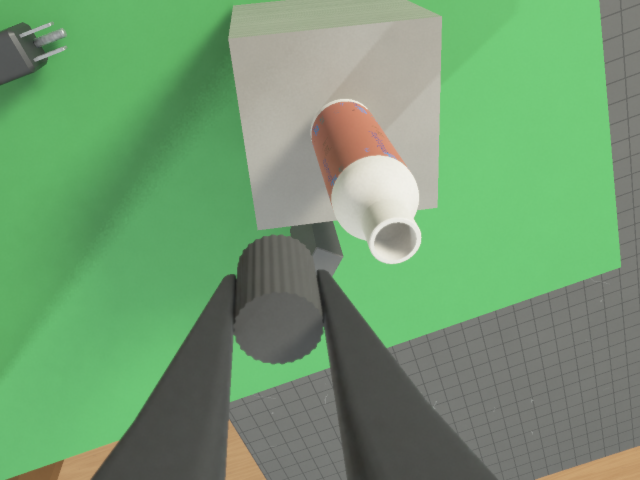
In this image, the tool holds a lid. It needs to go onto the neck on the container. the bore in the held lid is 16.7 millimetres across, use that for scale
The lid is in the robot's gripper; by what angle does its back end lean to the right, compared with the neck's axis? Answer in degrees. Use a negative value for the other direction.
-1

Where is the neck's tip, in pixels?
(395, 241)

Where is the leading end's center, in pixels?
(276, 268)

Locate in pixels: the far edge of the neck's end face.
(400, 263)

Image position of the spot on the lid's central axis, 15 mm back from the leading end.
(277, 300)

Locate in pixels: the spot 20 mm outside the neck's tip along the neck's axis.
(413, 280)

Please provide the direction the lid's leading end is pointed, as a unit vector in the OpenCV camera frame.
[-0.09, -0.48, 0.87]

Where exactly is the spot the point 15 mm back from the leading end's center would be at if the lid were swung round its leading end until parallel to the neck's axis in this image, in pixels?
(279, 300)

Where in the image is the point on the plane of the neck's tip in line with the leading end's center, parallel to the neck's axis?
(274, 254)
